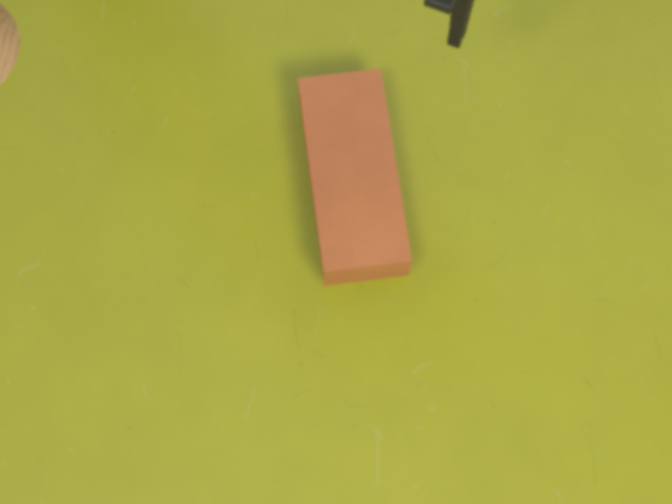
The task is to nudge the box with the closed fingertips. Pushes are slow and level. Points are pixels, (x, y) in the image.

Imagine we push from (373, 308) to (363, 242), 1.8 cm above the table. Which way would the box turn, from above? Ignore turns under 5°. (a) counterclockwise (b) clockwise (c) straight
c
